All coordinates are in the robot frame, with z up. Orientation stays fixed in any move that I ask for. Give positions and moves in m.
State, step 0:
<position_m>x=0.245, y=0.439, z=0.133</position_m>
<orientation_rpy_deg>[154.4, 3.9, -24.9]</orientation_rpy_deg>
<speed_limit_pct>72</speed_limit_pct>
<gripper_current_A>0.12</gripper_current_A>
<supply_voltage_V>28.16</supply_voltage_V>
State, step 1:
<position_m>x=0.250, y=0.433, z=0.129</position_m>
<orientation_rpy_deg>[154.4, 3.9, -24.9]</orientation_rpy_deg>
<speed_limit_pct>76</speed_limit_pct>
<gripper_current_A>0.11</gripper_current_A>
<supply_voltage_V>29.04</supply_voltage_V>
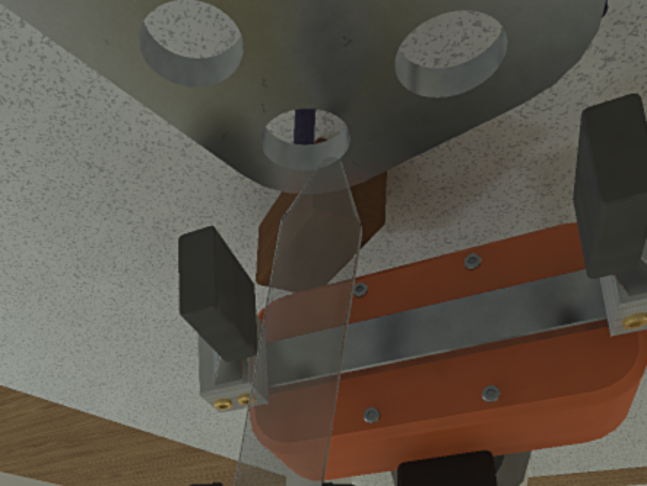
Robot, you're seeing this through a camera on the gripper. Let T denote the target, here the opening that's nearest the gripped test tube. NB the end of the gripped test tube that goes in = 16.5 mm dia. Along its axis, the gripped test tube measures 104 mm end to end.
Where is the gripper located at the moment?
x=0.250, y=0.433, z=0.129
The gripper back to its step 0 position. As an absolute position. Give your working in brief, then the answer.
Now at x=0.250, y=0.433, z=0.129
Move by x=-0.005, y=0.006, z=0.004
x: 0.250 - 0.005 = 0.245
y: 0.433 + 0.006 = 0.439
z: 0.129 + 0.004 = 0.133
So: x=0.245, y=0.439, z=0.133
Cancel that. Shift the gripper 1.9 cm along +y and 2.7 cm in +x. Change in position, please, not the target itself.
x=0.027, y=0.019, z=0.000
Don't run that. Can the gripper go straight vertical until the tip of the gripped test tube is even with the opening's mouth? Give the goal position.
x=0.250, y=0.433, z=0.123
